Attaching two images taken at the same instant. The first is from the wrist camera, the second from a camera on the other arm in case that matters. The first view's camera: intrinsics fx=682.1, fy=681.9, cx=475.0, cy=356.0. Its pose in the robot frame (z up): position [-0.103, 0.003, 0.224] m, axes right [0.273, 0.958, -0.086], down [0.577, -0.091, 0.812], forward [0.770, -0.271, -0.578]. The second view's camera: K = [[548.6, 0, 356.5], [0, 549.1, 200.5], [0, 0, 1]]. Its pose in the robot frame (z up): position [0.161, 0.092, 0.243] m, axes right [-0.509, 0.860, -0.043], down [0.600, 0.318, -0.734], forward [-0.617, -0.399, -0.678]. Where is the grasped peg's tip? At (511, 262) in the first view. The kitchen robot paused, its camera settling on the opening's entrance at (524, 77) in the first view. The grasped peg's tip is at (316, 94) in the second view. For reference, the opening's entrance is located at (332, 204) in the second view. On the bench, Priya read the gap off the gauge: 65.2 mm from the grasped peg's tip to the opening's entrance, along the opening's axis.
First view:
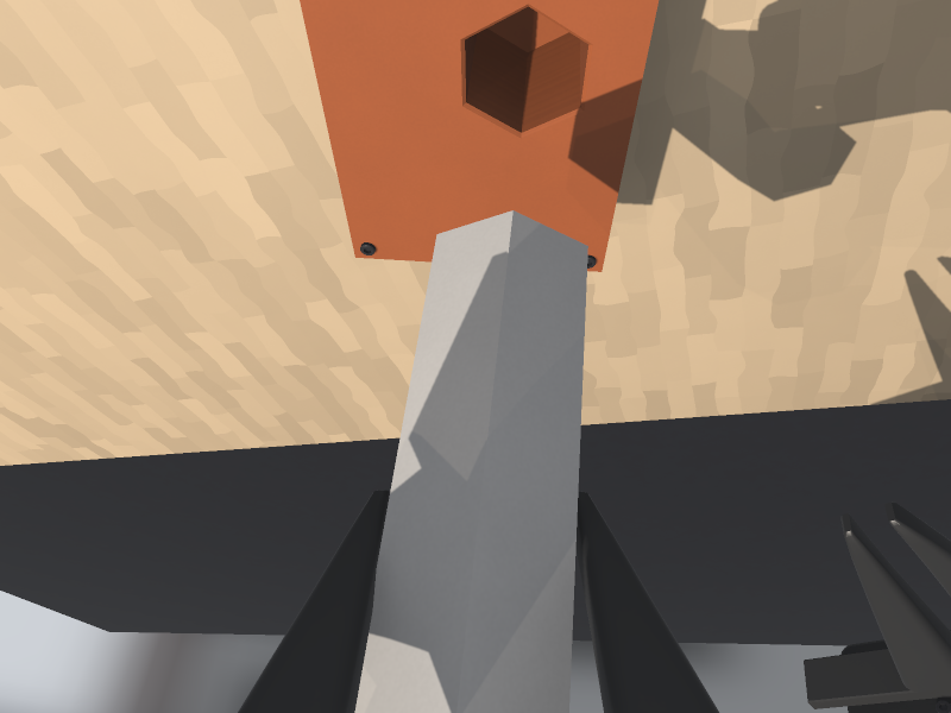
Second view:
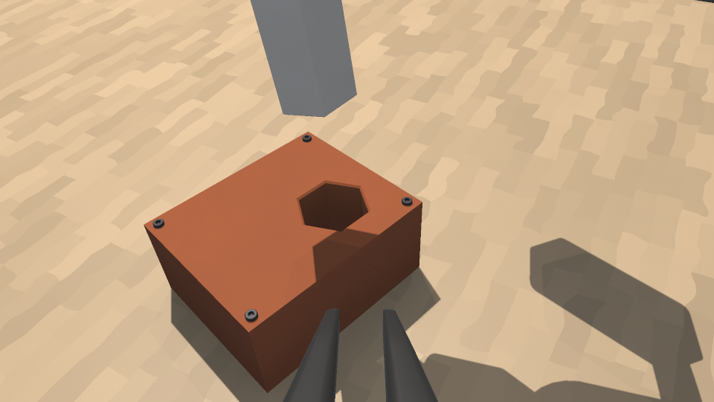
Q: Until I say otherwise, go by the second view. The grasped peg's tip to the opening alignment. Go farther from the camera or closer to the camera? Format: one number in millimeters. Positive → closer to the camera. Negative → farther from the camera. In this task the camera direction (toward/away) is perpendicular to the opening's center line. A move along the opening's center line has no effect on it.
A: -2
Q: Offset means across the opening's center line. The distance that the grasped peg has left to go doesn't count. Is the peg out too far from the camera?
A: No
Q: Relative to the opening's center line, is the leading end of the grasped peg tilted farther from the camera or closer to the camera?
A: farther
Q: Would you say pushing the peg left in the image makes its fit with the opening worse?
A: Yes
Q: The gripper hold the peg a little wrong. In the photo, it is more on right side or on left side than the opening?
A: Left side
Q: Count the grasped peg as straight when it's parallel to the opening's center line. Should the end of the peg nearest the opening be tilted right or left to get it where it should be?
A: left
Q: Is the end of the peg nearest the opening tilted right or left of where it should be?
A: right
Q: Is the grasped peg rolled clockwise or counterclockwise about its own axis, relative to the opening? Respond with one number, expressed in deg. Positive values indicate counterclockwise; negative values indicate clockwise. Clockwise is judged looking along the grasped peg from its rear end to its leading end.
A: 0
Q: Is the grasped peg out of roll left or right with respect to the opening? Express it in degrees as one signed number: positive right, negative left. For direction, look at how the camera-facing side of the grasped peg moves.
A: 0
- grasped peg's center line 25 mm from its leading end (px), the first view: (500, 362)
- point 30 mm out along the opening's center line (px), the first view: (519, 147)
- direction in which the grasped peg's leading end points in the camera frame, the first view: [0.11, -0.86, 0.49]
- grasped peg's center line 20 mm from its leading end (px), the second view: (306, 52)
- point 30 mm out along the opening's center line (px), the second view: (328, 157)
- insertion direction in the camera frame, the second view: [0.04, 0.73, 0.68]
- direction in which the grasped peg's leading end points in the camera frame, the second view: [0.14, 0.69, 0.71]
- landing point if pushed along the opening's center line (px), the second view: (328, 207)
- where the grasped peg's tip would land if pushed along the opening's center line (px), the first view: (524, 87)
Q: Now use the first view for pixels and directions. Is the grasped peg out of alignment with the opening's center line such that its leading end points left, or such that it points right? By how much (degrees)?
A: 1 deg right
